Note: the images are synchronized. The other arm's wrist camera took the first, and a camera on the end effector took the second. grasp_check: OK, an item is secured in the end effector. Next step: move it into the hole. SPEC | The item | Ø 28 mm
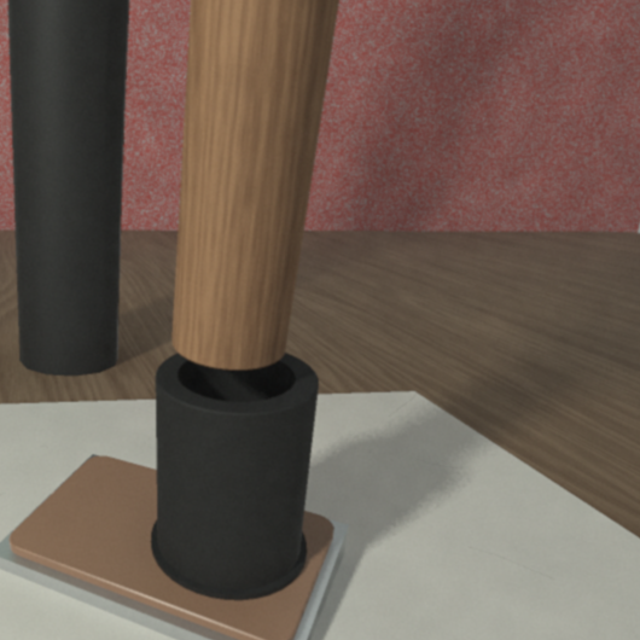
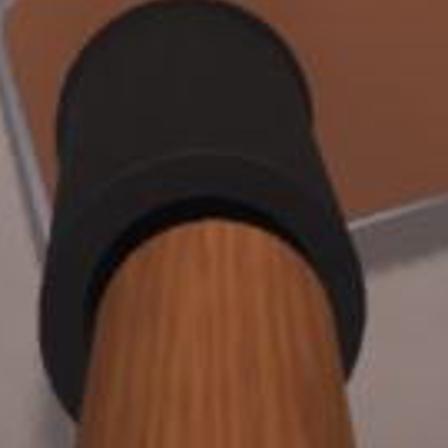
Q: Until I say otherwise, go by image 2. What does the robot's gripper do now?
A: Swing the item's tail end 3.9° right, pivoting on its tip. Shift the item 1 mm left and 3 mm to the far side. Then slide it straight in.
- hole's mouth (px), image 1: (235, 374)
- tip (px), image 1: (228, 342)
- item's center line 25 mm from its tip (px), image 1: (238, 244)
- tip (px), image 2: (215, 341)
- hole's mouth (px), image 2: (203, 315)
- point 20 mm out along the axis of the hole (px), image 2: (214, 430)
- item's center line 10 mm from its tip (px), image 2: (215, 400)
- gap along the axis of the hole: 10 mm
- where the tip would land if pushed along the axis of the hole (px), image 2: (209, 292)
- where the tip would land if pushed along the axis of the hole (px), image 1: (226, 377)
